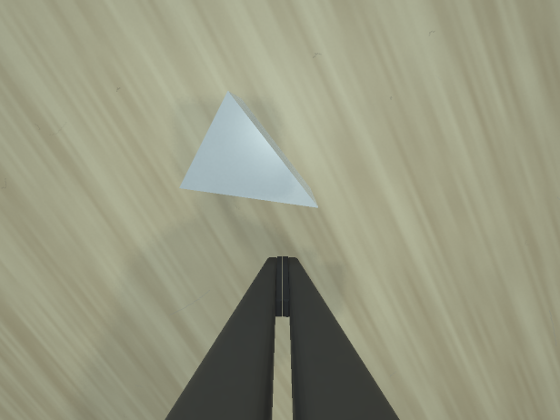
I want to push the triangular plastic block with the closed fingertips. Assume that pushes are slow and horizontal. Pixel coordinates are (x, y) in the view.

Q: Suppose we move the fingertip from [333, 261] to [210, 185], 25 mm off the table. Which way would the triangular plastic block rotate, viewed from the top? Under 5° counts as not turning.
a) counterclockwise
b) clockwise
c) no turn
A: b
